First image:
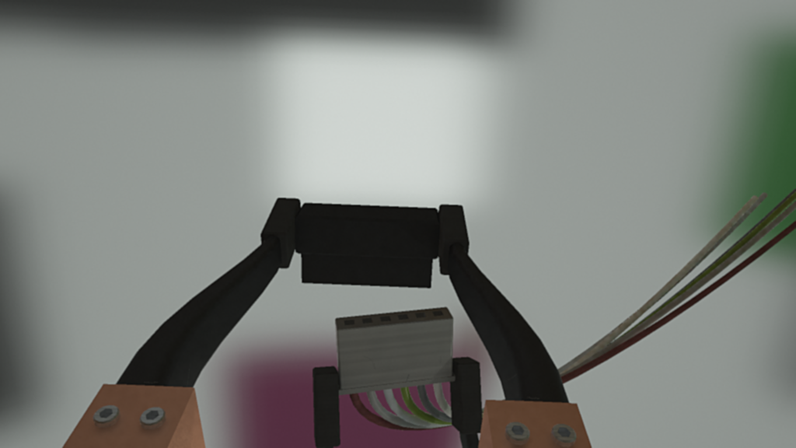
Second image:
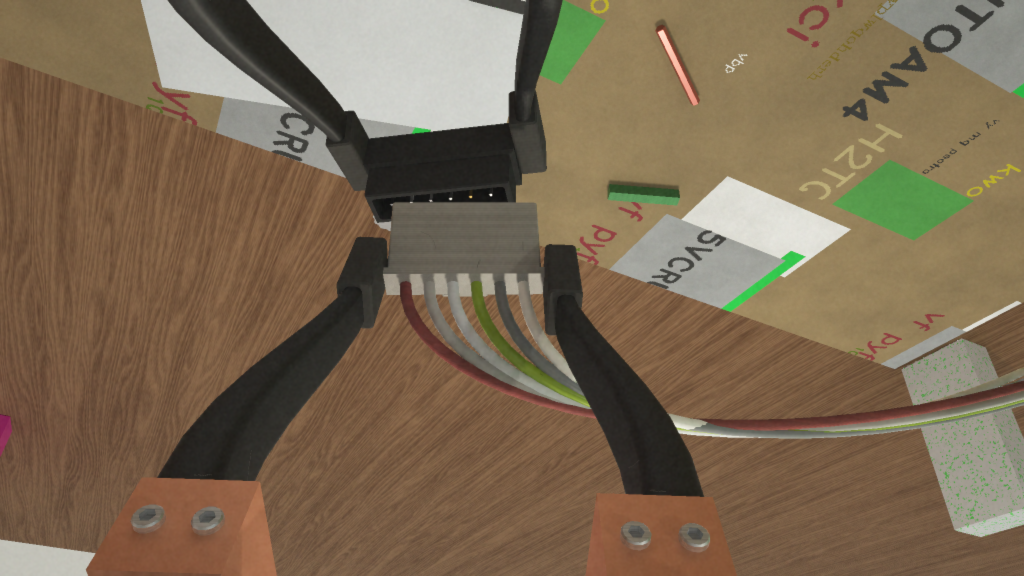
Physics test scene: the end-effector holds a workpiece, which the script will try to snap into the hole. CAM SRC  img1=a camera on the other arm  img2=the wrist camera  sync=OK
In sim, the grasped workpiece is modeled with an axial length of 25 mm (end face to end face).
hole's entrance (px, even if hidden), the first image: (367, 278)
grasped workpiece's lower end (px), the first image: (394, 317)
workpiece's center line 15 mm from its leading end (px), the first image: (394, 356)
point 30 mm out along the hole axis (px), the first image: (365, 355)
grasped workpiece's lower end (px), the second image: (465, 212)
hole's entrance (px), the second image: (440, 203)
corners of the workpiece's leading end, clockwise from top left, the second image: (392, 201), (536, 201), (535, 222), (395, 222)
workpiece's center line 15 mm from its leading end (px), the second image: (464, 254)
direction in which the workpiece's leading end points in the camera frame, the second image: [-0.03, -0.81, 0.59]
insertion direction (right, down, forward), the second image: [0.02, -0.81, 0.59]
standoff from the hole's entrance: 10.7 mm
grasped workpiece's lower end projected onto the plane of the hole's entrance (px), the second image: (467, 184)
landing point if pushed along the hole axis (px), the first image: (395, 288)
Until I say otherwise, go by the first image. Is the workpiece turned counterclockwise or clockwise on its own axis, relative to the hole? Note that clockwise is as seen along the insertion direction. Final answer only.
clockwise
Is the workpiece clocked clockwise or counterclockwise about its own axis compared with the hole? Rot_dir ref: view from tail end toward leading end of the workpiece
clockwise
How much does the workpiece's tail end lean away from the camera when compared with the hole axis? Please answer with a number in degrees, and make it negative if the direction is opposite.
+0.4
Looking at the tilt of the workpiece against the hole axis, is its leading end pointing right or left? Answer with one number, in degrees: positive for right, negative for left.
-2.9
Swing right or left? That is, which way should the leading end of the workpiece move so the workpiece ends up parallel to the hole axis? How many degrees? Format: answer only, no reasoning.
2.9 degrees right
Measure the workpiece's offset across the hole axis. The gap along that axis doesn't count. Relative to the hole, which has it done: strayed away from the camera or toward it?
toward
